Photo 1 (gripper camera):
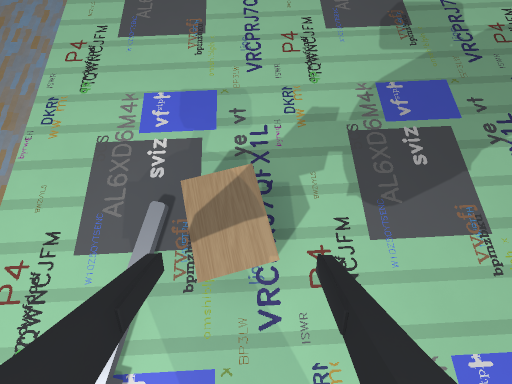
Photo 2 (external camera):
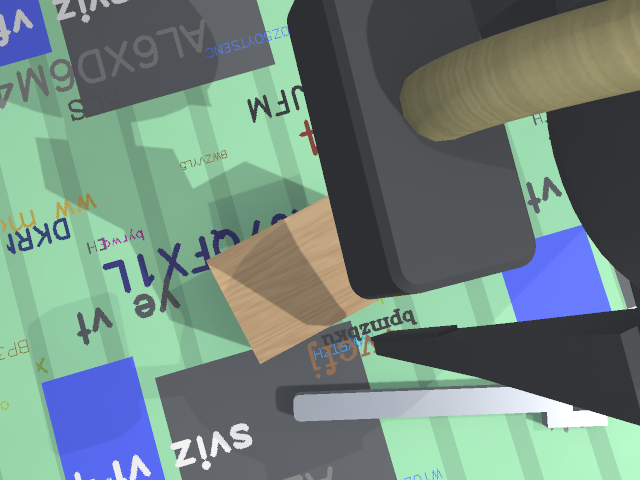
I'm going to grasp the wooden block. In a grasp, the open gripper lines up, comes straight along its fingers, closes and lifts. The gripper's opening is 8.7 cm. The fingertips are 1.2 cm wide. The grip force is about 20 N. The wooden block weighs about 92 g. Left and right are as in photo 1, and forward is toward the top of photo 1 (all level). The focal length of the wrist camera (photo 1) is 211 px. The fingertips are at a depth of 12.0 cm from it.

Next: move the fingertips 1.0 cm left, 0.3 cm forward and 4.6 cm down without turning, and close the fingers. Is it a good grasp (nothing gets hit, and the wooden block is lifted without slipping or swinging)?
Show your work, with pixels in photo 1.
Open fingertips: (176, 256) and (287, 257)
Their height above the table: 1.2 cm
Way in: clear.
The fingers overlap it by 3.2 cm from their tips.
Width at the pads: 5.6 cm
Once gripped, the pads press on it about 5° from head-on.
Weight: about 92 g
Center of mass: (230, 222)
The pads can hold that.
Answer: Yes.

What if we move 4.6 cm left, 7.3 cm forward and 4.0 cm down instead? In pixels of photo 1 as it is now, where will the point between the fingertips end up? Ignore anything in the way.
(191, 171)

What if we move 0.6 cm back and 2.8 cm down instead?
(242, 270)

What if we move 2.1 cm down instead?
(242, 261)
